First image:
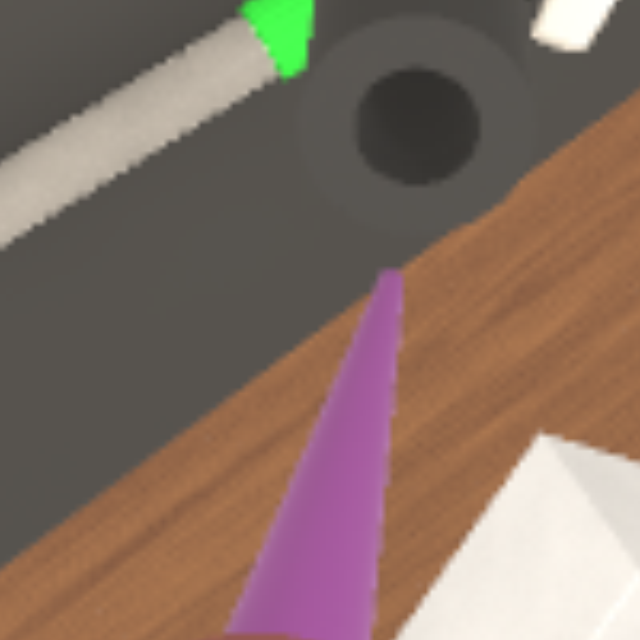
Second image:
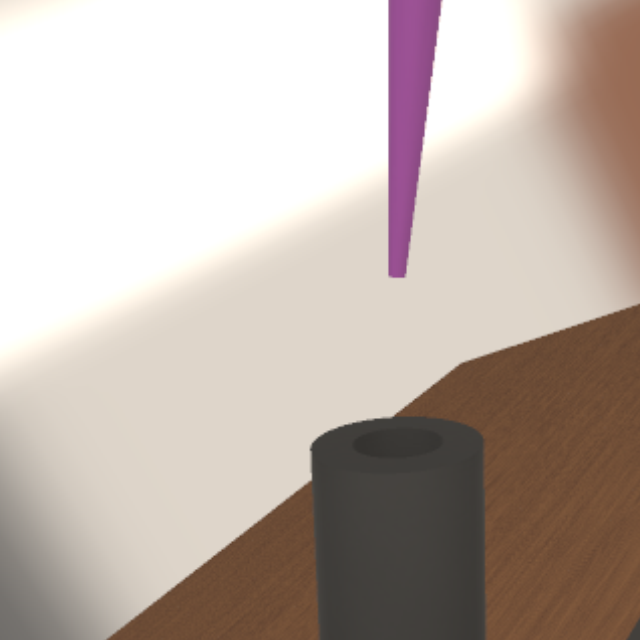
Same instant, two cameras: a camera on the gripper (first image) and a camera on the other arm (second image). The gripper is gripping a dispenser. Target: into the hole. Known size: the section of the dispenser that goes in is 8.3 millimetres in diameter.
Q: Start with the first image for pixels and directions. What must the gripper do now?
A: Swing the dispenser's tail end 5° right, pivoting on its leading end. Shift the dispenser 1.3 mm right and 4.3 mm towards the camera. Then push it straight in.
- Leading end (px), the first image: (391, 281)
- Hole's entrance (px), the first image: (416, 127)
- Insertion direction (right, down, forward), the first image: [0.00, -0.37, 0.93]
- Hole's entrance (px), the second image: (398, 442)
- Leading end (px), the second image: (397, 276)
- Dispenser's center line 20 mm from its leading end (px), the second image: (410, 68)
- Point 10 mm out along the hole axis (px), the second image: (395, 340)
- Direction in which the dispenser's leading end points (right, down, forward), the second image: [-0.09, 0.98, 0.16]
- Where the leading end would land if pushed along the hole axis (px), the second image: (401, 427)
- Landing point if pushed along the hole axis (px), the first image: (396, 182)
